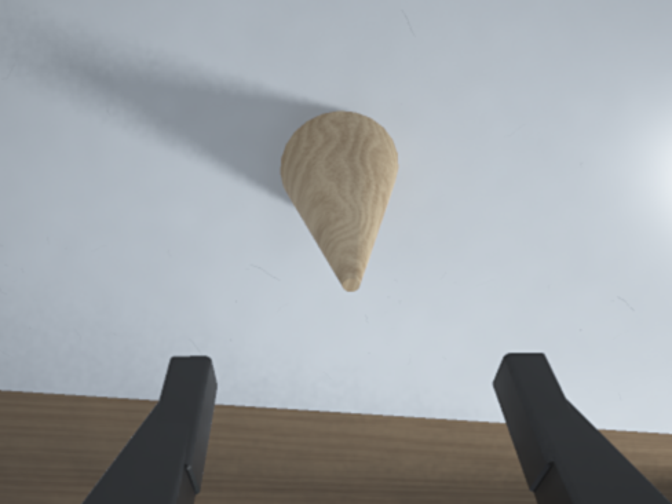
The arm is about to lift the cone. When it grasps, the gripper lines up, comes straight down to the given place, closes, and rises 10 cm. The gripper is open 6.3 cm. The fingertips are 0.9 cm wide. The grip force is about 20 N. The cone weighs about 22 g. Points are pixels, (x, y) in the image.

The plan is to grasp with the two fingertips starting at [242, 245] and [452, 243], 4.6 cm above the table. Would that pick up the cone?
Yes
